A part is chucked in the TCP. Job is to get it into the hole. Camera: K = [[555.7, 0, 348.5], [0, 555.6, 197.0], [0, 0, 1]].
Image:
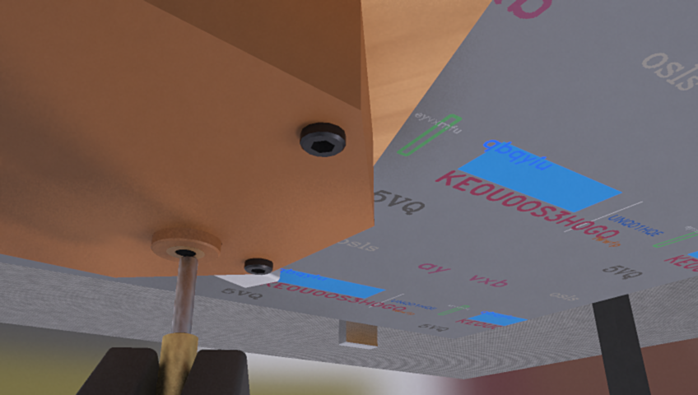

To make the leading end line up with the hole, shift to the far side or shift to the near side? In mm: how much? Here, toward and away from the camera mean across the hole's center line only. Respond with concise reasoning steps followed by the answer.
Leading end at (189, 257), hole at (185, 252)
Gap along the axis ≈ 0.3 mm
Pushed straight in, it lands at (189, 256)
Its miss has a component of 3.5 px to the far side
Scale that way ≈ 1.56 px/mm
Offset = 3.5 / 1.56 = 2.2 mm
=> Near side, 2.2 mm
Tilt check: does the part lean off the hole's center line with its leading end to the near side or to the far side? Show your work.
If it were straight, the part would be seen about 71° from end-on
It's seen about 65° from end-on
Its rear end leans 71 - 65 = 6° to the near side, so its leading end points to the far side
=> Far side
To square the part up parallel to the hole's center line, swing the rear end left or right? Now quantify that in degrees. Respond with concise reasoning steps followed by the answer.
Leading end at (189, 257)
20 mm back along its center line: (179, 348)
If it were straight, that would be at (175, 350)
The difference has a component of 3.2 px right
At about 5.11 px/mm, that's 3.2 / 5.11 = 0.6 mm
Its rear end leans asin(0.6 / 20) = 2° that way, so its leading end points left
=> Left, 2°
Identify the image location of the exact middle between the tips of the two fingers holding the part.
(181, 381)
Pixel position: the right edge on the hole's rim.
(196, 253)
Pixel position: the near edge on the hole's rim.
(186, 249)
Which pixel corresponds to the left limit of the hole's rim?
(175, 251)
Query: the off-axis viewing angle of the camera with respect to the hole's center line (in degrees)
70°
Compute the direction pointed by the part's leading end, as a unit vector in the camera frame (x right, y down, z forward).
[-0.05, -0.85, 0.52]
